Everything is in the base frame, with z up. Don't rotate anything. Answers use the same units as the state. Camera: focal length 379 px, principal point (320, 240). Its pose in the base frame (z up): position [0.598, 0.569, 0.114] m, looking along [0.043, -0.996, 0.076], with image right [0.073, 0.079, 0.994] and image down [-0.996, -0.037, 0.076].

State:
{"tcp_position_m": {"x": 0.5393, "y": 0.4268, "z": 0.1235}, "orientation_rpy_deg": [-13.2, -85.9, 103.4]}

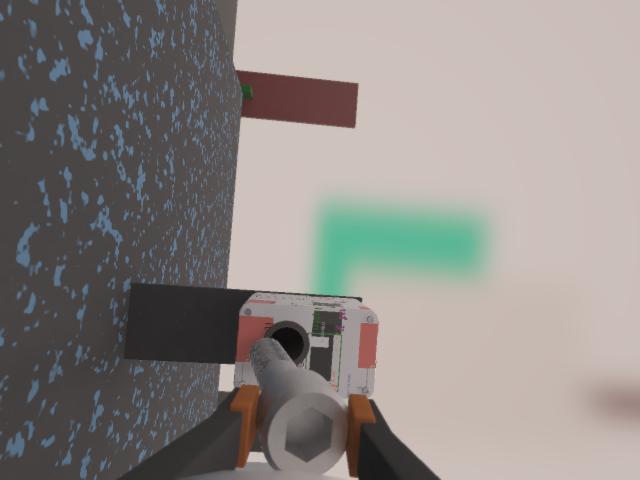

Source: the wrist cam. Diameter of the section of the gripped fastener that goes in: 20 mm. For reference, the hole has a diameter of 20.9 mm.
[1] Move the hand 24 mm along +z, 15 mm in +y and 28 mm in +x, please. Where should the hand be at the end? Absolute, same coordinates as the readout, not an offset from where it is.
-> {"x": 0.5673, "y": 0.4418, "z": 0.1475}
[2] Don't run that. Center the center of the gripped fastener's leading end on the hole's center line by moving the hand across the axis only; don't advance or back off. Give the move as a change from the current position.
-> {"x": 0.0055, "y": 0.0000, "z": 0.0116}
